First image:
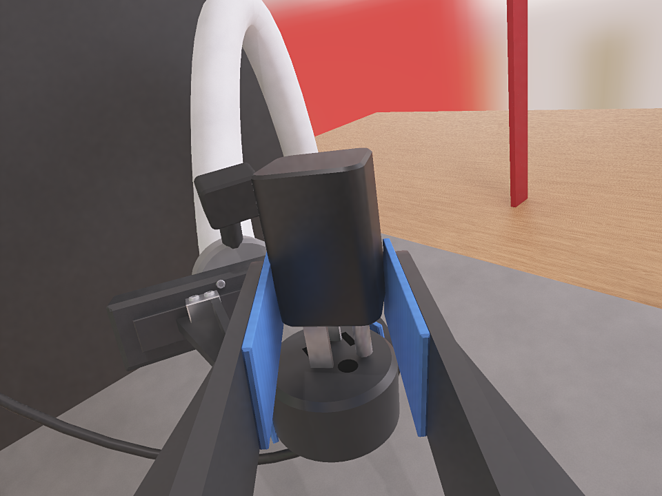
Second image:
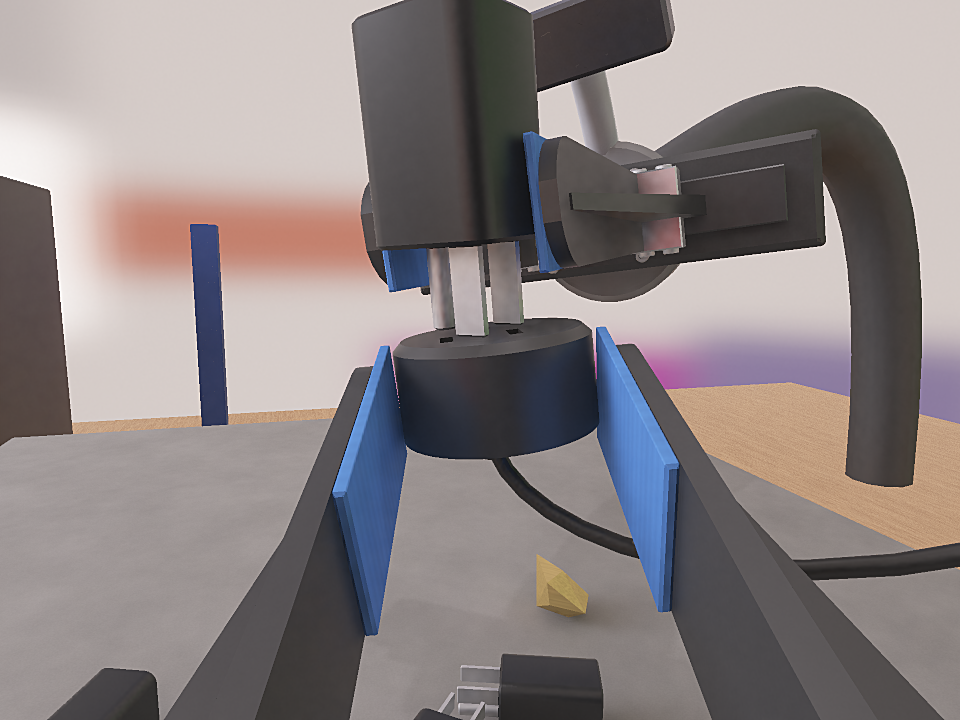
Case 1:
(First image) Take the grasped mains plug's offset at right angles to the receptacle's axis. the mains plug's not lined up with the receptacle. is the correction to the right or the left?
to the left
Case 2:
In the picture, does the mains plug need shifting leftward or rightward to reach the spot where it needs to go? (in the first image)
It needs shifting leftward.
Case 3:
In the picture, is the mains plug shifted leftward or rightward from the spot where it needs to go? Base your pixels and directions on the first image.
It's shifted rightward.
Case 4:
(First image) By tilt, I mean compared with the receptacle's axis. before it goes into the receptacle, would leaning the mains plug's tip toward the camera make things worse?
yes
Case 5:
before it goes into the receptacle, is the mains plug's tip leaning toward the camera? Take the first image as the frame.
yes
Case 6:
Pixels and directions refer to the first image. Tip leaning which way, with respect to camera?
Toward the camera.
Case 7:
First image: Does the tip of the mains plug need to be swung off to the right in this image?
No.
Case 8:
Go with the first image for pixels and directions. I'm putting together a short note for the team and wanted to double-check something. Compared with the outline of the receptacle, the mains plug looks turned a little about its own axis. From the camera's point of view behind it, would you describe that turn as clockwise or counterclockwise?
Counterclockwise
